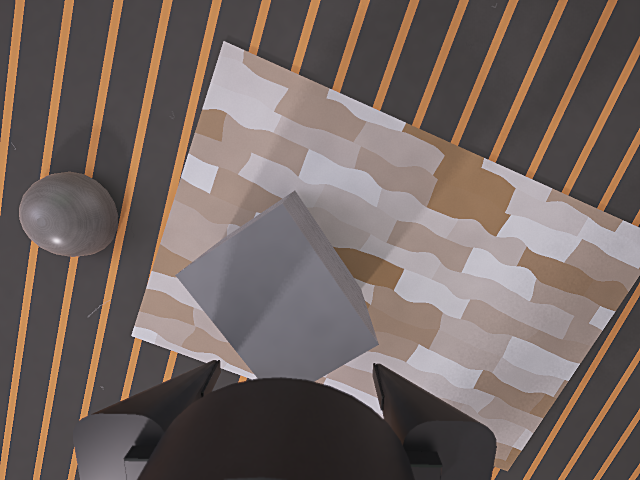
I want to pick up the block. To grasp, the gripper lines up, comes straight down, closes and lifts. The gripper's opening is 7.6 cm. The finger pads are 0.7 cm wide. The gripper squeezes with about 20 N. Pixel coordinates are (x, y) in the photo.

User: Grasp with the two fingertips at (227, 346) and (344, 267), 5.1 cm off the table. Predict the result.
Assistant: It's held firmly, and lifts cleanly.
